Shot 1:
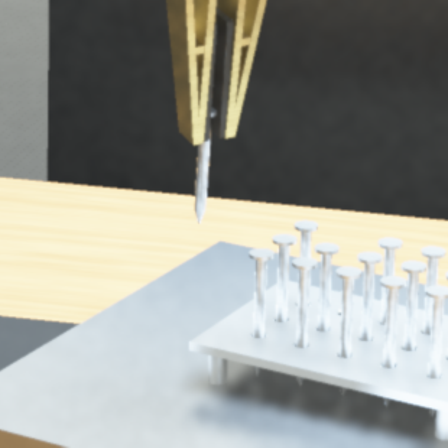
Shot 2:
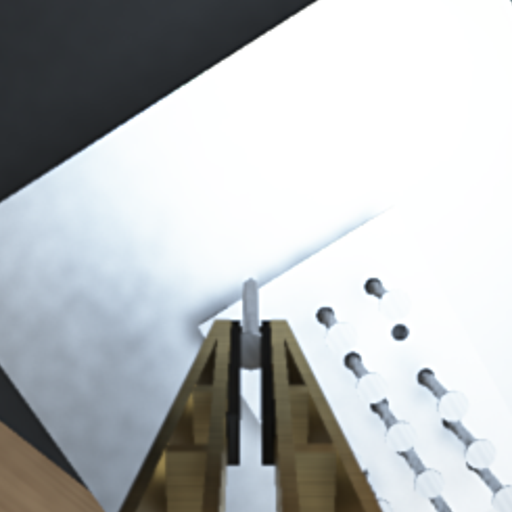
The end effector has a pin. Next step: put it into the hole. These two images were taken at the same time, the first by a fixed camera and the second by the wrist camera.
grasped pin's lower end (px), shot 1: [198, 223]
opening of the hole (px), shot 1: [344, 312]
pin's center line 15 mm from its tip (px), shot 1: [202, 173]
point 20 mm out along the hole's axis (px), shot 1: [347, 243]
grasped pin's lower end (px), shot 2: [250, 278]
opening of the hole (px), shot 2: [400, 332]
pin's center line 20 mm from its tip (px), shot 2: [250, 317]
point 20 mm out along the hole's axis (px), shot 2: [421, 353]
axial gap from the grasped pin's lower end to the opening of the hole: 25.9 mm
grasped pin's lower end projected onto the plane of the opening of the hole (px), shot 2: [243, 259]
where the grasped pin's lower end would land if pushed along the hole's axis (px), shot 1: [196, 314]

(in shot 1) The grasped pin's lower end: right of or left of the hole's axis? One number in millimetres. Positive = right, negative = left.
-39.6

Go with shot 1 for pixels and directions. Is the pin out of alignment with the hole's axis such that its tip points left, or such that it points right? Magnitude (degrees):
2.3 degrees left

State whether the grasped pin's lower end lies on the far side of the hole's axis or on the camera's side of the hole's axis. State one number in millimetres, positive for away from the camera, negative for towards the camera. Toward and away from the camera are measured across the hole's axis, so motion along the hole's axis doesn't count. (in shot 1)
-4.0

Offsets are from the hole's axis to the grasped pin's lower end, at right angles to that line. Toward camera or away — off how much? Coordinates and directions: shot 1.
4.0 mm toward the camera.

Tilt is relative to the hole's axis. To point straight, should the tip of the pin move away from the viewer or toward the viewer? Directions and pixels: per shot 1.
toward

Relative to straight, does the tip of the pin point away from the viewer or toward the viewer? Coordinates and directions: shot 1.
away
